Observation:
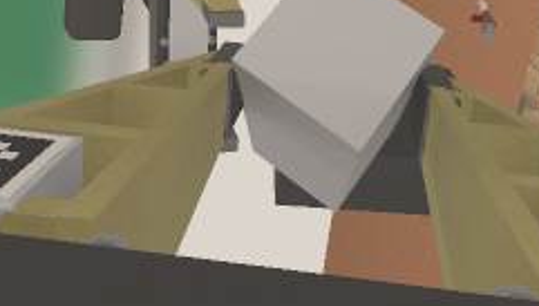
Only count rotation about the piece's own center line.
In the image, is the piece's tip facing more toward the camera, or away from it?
Away
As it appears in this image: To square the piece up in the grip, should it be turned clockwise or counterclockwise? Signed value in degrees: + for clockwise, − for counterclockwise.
-29.6
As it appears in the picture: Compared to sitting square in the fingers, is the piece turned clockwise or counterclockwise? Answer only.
Clockwise
